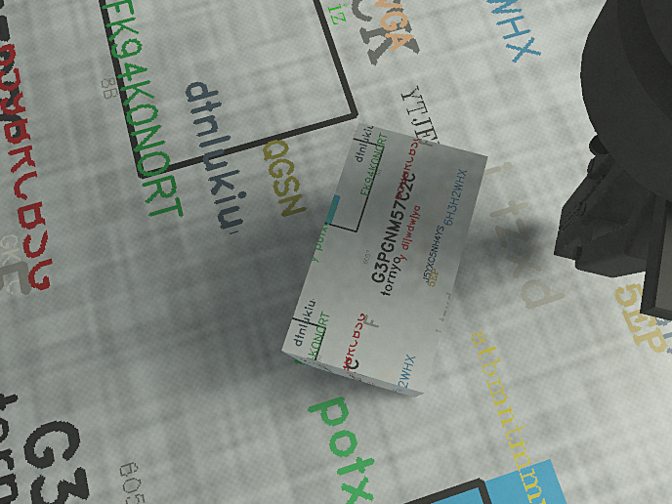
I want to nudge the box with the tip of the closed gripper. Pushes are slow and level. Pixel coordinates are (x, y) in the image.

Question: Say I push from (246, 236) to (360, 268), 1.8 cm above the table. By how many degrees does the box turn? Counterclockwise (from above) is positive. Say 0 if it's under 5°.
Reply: 0
